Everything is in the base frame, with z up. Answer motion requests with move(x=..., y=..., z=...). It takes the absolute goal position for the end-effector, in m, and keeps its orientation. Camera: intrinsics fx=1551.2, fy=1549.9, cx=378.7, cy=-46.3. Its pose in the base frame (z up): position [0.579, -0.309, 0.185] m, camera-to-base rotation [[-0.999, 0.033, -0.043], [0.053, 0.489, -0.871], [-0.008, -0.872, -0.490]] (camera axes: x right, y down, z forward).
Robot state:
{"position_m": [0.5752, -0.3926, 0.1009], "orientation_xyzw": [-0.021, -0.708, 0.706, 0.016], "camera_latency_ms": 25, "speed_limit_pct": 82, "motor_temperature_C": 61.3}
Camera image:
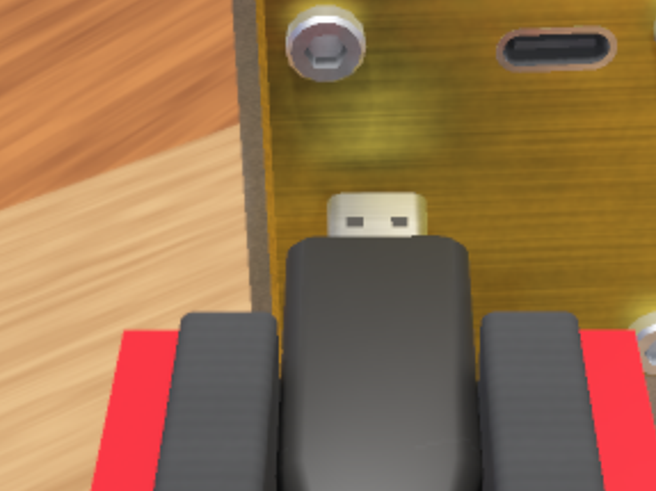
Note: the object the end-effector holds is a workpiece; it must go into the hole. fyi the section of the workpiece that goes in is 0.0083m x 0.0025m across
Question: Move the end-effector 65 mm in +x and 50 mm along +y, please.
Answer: move(x=0.6402, y=-0.3426, z=0.1009)
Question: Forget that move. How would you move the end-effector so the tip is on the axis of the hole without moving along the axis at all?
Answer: move(x=0.5602, y=-0.3926, z=0.1137)
